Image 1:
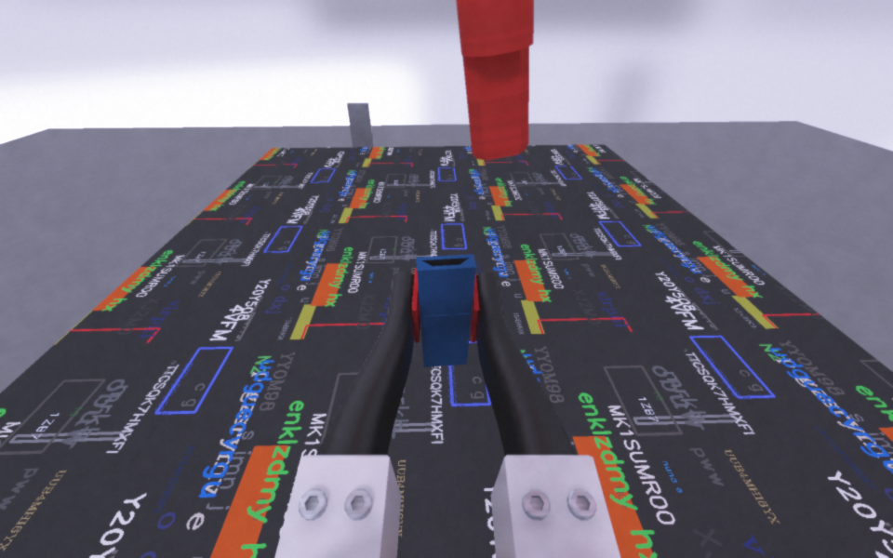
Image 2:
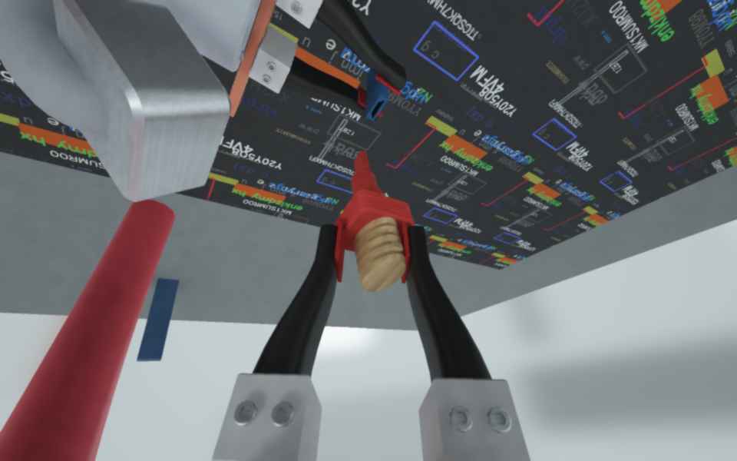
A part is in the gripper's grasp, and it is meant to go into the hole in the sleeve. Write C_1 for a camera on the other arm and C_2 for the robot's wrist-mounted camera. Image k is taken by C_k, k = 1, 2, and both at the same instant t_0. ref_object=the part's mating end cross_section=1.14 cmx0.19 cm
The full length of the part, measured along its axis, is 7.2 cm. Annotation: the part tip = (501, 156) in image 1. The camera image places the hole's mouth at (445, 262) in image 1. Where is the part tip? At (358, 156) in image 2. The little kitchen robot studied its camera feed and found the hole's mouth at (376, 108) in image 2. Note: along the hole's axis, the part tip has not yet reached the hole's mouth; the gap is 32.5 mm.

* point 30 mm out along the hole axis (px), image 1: (447, 159)
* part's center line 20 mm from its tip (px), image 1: (496, 36)
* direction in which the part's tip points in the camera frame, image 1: [0.15, 0.74, 0.65]
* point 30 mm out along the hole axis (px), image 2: (376, 142)
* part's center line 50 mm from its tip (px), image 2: (373, 230)
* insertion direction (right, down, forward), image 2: [0.03, -0.82, 0.58]
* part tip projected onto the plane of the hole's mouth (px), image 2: (360, 119)
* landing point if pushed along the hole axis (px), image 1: (486, 271)
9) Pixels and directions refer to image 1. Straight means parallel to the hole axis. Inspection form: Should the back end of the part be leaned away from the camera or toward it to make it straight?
The back end should be leaned 4.9° toward the camera.
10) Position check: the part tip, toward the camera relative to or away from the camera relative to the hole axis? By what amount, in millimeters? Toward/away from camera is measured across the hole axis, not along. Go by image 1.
toward, 2.4 mm
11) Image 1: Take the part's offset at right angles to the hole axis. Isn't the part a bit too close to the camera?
Yes
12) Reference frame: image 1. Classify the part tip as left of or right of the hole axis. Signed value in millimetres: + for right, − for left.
+11.2
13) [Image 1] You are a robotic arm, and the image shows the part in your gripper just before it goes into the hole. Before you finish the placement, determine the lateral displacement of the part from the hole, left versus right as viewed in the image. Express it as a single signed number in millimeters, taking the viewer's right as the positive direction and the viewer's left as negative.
+11.2 mm
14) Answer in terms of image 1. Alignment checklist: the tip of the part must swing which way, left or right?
left
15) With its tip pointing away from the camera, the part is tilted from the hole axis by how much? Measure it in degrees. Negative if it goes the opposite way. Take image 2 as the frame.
+4.3
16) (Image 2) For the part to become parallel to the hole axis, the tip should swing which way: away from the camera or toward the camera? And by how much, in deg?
toward, 4.3 deg
